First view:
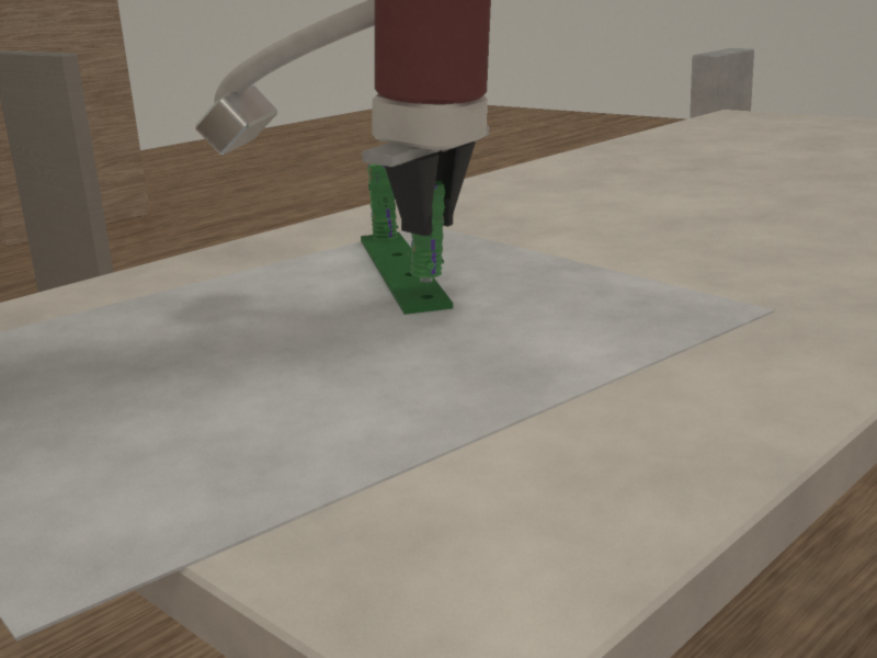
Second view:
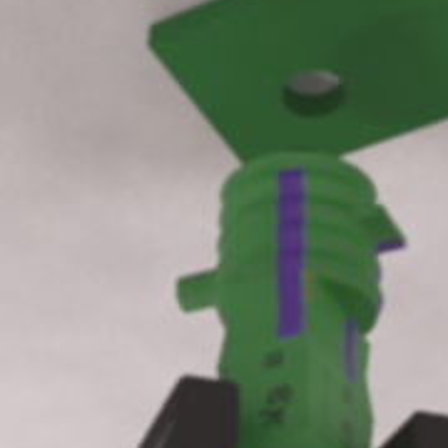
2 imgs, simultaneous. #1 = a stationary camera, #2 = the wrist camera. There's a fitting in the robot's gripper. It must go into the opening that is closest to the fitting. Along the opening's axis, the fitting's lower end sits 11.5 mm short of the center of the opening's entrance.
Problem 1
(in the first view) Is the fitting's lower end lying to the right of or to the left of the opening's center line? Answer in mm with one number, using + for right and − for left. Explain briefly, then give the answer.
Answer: Leading end at (426, 280), opening at (426, 296)
Gap along the axis ≈ 11.5 mm
Pushed straight in, it lands at (427, 298)
Its miss has a component of 0.4 px right
Scale that way ≈ 1.62 px/mm
Offset = 0.4 / 1.62 = 0.2 mm
Final answer: 0.2

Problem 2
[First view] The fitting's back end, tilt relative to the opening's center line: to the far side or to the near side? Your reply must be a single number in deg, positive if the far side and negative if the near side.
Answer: -3

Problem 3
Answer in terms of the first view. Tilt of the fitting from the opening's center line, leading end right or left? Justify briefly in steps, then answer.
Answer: Leading end at (426, 280)
20 mm back along its center line: (426, 249)
If it were straight, that would be at (424, 248)
The difference has a component of 2.5 px right
At about 1.66 px/mm, that's 2.5 / 1.66 = 1.5 mm
Its back end leans asin(1.5 / 20) = 4° that way, so its leading end points left
Final answer: Left

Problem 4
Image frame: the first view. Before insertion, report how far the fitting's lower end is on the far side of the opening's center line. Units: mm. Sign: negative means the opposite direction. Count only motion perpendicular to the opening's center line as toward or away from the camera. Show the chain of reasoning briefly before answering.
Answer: The first view: leading end at (426, 280), opening at (426, 296)
The second view: leading end at (298, 165), opening at (313, 94)
Let g be the gap along the axis, d the offset away from the first view's camera, and s the offset to the right in the first view
s ≈ 0.3 mm
In the first view it looks 10.1 mm out along the axis: 0.95 g + 0.31 d = 10.1
In the second view it looks -2.4 mm across the axis (right is positive): 0.98 d + 0.21 s = -2.4
Solving: g = 11.5 mm, d = -2.5 mm
Final answer: -2.5

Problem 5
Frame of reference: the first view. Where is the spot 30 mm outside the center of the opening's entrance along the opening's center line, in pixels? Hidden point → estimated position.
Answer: (423, 250)

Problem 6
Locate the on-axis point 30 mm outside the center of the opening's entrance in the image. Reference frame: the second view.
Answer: (325, 286)

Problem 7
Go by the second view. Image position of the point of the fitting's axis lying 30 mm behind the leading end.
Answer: (298, 398)

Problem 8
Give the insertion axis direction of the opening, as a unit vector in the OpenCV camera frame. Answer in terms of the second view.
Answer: [-0.03, -0.66, 0.75]

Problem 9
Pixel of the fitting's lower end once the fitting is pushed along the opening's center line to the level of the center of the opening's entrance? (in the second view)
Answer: (295, 100)
